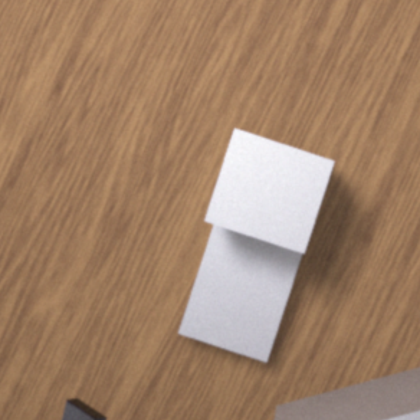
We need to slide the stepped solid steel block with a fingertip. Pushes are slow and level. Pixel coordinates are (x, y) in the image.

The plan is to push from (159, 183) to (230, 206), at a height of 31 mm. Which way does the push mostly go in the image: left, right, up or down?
right

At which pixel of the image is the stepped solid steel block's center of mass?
(264, 217)

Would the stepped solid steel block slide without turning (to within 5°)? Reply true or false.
true
